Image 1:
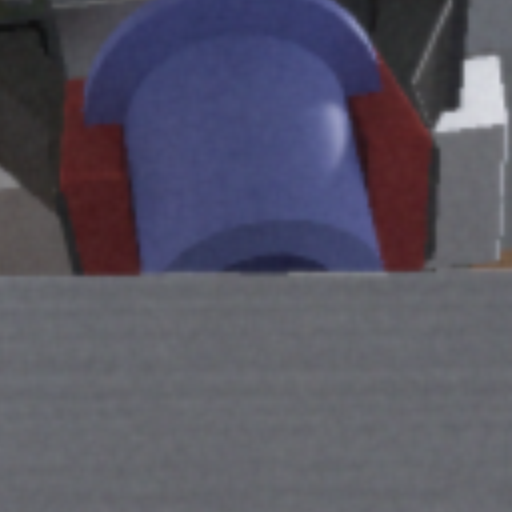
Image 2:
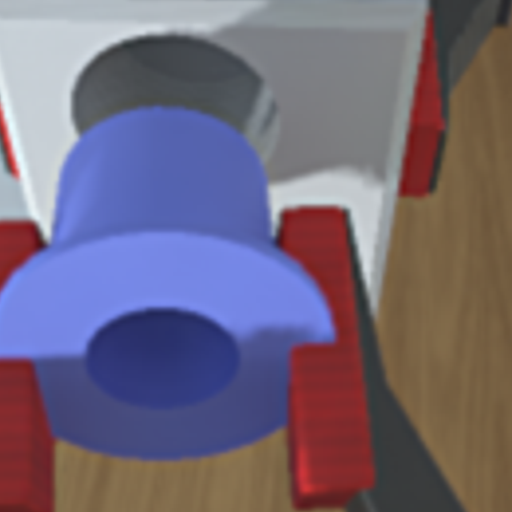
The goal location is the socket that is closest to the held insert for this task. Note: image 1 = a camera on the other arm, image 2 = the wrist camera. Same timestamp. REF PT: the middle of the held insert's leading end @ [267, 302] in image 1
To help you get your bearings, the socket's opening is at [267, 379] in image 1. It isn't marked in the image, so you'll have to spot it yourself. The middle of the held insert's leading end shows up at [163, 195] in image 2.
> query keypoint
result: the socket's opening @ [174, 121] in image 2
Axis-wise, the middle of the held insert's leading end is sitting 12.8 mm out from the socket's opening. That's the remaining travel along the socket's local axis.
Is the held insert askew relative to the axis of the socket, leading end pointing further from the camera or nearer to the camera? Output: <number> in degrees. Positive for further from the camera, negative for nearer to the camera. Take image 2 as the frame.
7.5
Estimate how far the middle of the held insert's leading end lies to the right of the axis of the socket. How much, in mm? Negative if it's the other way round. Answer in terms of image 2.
0
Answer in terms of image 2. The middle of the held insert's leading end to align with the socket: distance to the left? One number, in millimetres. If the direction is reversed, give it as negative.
0
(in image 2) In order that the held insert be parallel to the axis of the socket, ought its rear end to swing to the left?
Yes
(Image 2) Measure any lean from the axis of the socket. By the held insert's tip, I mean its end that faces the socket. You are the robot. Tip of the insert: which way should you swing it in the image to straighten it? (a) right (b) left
a
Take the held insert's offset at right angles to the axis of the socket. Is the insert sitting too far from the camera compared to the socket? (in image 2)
Yes
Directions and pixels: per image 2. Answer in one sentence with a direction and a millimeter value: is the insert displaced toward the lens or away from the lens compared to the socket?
It is displaced 2 mm away from the lens.
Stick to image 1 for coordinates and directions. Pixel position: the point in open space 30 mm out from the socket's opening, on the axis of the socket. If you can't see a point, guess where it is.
[266, 183]
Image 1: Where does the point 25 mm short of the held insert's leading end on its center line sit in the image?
[238, 138]
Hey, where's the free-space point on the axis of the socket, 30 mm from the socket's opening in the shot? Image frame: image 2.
[142, 284]
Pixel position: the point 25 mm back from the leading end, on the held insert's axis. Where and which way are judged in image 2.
[162, 333]
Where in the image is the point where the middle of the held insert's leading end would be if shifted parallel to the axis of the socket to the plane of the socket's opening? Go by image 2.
[175, 132]
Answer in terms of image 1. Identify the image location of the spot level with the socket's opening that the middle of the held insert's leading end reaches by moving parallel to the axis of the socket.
[267, 390]
